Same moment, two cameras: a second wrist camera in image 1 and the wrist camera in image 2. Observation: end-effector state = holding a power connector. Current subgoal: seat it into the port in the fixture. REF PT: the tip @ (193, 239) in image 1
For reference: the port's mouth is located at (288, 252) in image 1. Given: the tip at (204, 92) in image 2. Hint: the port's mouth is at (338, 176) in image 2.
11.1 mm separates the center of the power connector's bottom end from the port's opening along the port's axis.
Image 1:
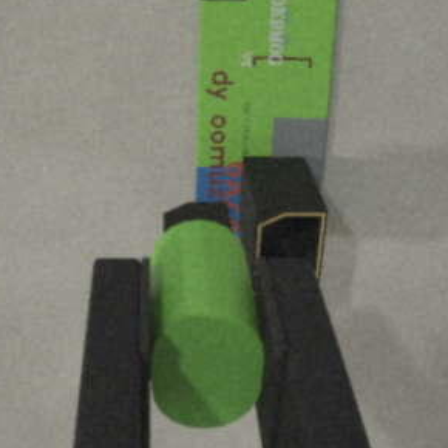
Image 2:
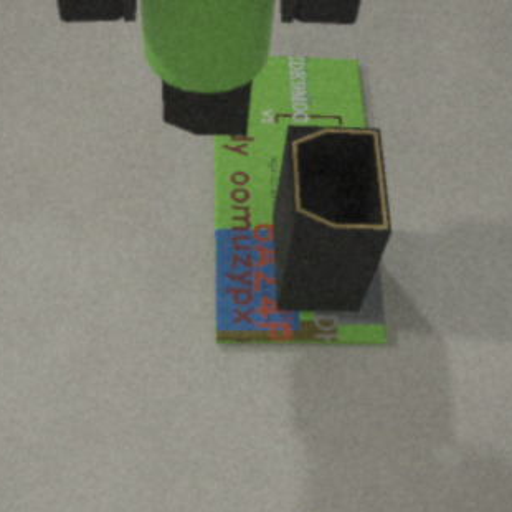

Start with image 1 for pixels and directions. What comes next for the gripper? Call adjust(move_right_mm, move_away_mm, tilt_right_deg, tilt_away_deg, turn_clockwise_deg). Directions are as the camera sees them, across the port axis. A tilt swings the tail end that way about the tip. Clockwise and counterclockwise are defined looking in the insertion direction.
adjust(20.1, 14.1, 0, 0, 0)
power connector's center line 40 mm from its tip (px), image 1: (204, 349)
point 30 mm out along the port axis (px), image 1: (310, 323)
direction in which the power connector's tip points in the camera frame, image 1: [-0.01, -0.49, 0.87]
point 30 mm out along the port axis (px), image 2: (369, 64)
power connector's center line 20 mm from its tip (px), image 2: (207, 8)
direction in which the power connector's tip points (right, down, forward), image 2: [-0.03, 0.28, 0.96]
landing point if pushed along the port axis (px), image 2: (203, 131)
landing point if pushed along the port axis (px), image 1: (191, 216)
